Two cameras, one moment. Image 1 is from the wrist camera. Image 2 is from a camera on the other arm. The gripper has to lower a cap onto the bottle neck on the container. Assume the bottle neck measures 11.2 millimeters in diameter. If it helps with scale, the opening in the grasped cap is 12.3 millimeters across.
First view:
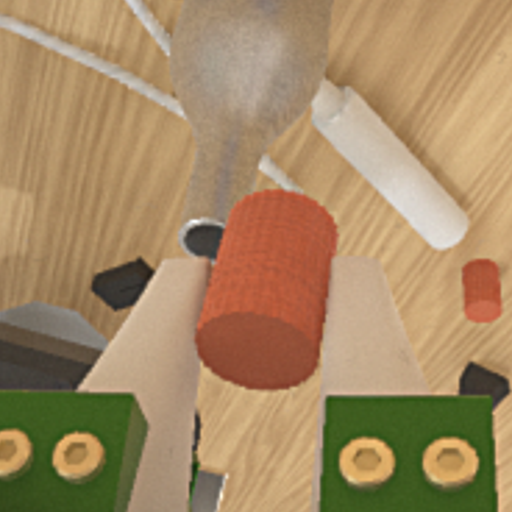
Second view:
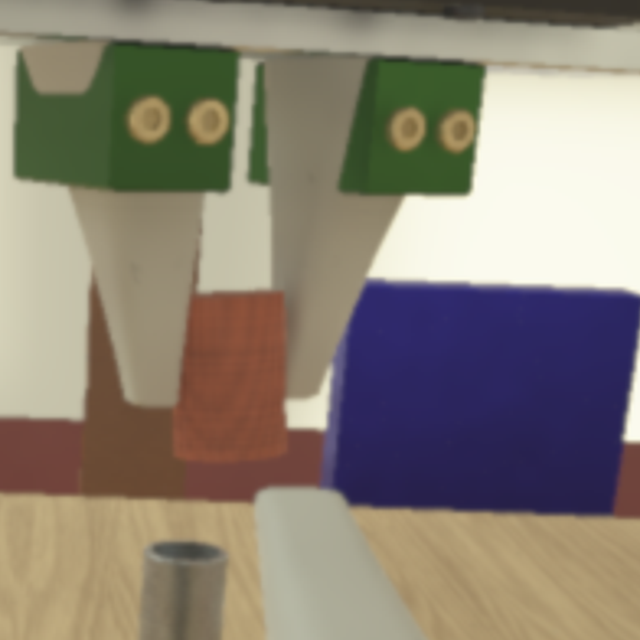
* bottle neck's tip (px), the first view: (211, 242)
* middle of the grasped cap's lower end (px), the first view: (282, 231)
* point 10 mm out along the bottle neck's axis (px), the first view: (203, 292)
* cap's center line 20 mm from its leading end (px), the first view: (258, 340)
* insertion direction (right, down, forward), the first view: [0.00, -0.81, 0.59]
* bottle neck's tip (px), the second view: (185, 550)
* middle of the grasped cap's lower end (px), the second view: (230, 452)
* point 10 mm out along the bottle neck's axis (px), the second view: (191, 477)
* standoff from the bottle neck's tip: 9.6 mm
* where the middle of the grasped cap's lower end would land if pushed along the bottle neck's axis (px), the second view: (225, 517)
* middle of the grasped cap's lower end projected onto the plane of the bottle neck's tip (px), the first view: (288, 182)

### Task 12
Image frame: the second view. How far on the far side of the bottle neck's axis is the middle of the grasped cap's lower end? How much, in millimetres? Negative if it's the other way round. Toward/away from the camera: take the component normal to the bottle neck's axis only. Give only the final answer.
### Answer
18.9

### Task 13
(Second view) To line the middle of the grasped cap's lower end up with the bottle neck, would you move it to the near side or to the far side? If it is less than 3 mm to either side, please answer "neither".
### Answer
near side

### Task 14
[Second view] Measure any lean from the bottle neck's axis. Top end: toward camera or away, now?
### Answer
away

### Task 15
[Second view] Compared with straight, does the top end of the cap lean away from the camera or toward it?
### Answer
away

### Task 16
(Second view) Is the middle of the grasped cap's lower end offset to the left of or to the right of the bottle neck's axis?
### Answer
right

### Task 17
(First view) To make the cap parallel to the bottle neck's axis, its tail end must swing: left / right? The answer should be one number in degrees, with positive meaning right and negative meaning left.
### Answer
5

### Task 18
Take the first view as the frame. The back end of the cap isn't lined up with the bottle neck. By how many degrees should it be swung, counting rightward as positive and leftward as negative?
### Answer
+5°
